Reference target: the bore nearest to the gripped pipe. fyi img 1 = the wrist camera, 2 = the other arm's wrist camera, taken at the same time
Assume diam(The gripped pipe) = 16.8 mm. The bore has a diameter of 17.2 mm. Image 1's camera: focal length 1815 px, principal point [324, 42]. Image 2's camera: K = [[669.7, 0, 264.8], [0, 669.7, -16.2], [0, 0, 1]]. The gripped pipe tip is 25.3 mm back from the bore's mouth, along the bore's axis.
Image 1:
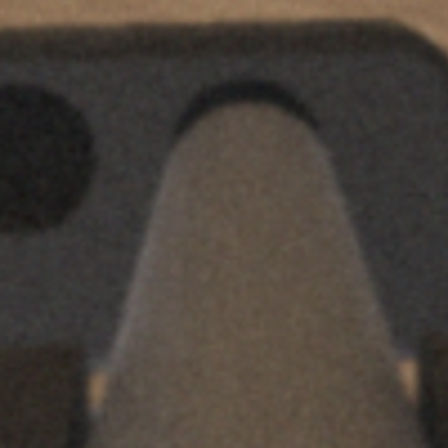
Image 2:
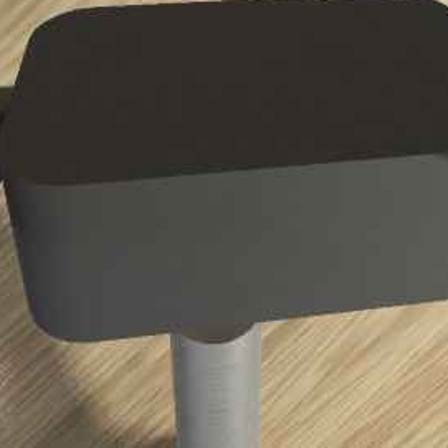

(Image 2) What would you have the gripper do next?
It's lined up and straight, so slide it straight in.
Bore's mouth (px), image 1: [246, 153]
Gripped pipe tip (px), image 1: [249, 187]
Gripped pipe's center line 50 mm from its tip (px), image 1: [251, 295]
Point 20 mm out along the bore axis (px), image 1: [247, 179]
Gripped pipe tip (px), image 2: [215, 300]
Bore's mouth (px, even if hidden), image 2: [214, 192]
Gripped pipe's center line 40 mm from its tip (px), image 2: [218, 432]
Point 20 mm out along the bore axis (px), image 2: [216, 279]
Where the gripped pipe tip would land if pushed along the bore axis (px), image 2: [213, 192]
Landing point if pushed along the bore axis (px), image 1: [248, 153]
